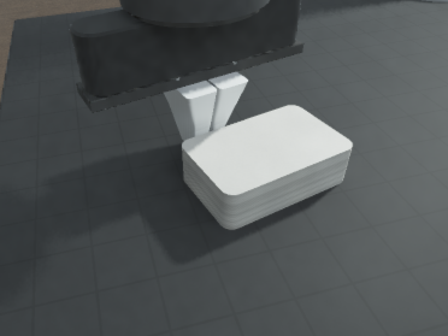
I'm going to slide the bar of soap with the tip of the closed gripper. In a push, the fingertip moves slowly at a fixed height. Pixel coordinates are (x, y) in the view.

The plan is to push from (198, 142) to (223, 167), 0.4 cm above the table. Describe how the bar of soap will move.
It slides, and turns counterclockwise by about 20° (seen from above).
